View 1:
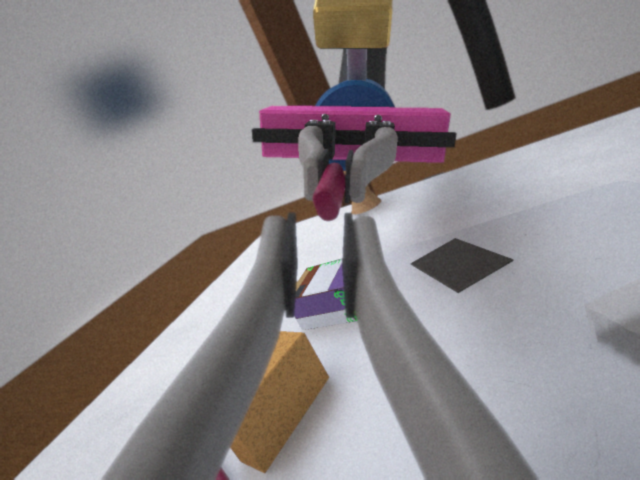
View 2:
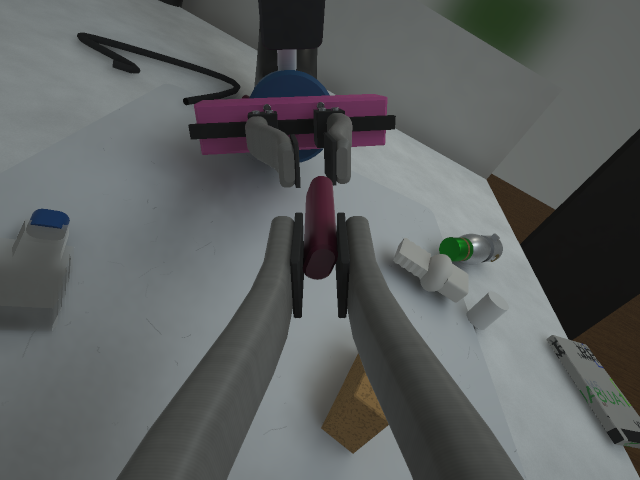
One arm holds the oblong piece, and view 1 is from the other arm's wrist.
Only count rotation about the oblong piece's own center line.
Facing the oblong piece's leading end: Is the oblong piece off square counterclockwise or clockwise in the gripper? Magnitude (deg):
counterclockwise, 19°
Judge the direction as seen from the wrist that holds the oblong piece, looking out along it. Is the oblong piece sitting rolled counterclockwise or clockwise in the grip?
clockwise
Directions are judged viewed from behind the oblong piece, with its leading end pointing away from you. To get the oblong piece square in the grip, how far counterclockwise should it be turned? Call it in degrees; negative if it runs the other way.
+19
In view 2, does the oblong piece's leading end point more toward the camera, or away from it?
away
